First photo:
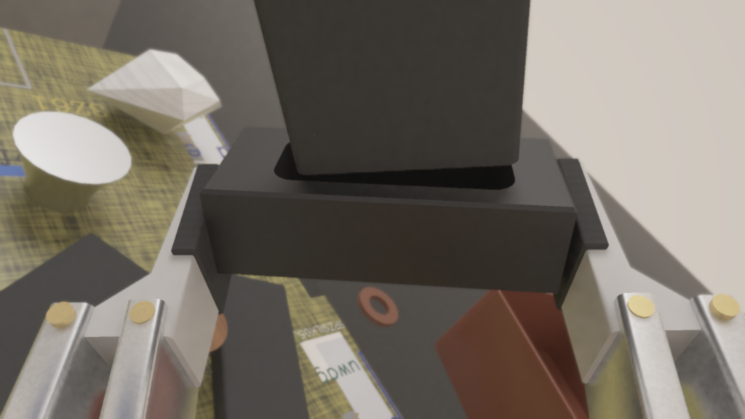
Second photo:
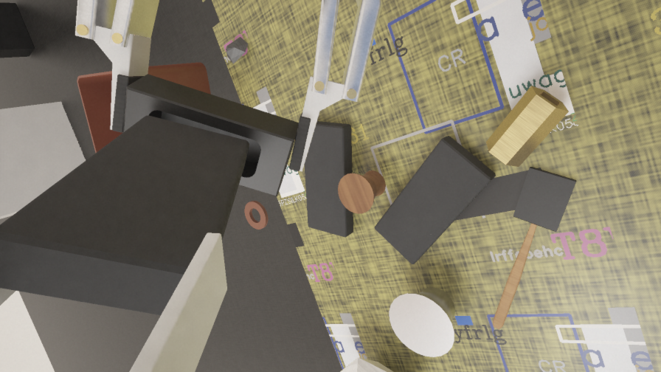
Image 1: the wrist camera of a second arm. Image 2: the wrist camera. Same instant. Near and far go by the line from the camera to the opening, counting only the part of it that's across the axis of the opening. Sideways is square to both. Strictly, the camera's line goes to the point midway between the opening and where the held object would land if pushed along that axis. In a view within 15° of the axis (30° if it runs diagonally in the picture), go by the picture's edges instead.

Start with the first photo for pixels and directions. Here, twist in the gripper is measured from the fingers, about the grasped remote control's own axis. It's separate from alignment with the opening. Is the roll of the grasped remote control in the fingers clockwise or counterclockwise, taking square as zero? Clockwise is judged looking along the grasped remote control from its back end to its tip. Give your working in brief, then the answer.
Across its tip, its midline runs from (307, 158) to (509, 147)
Square in the fingers, that would run from (306, 174) to (502, 132)
So it's rolled about 15° clockwise
Answer: Clockwise
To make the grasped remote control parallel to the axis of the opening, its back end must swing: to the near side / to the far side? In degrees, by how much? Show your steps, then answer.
If it were straight, the grasped remote control would be seen about 62° from end-on
It's seen about 54° from end-on
Its back end leans 62 - 54 = 8° to the near side, so its tip points to the far side
Answer: 8 degrees to the far side
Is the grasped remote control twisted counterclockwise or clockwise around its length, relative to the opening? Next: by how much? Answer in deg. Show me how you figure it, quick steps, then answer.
Across its tip, its midline runs from (307, 158) to (509, 147)
Matched to the opening, that would run from (307, 157) to (509, 149)
So it's rolled about 1° counterclockwise
Answer: 1 degree counterclockwise
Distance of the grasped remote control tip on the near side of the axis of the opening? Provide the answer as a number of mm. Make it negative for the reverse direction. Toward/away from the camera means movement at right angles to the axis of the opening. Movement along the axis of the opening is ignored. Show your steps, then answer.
The first photo: tip at (406, 153), opening at (394, 161)
The second photo: tip at (195, 142), opening at (203, 145)
Let g be the gap along the axis, d the offset away from the first photo's camera, and s the offset to the right in the first photo
s ≈ 2.6 mm
In the first photo it looks 1.9 mm out along the axis: 0.88 g + 0.48 d - 0.01 s = 1.9
In the second photo it looks 1.1 mm out along the axis: 0.51 g + 0.78 d + 0.37 s = 1.1
Solving: g = 3.3 mm, d = -1.9 mm
Answer: 1.9
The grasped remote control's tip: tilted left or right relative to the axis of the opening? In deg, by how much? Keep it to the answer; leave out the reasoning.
6 degrees right
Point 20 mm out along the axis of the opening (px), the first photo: (396, 75)
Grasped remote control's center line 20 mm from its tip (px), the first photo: (398, 69)
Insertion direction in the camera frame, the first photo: [0.00, 0.84, 0.55]
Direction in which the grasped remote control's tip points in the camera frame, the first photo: [0.11, 0.75, 0.66]
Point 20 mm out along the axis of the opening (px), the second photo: (188, 164)
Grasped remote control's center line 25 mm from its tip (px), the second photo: (182, 161)
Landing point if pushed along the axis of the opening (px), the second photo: (198, 139)
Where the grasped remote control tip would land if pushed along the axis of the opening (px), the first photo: (405, 166)
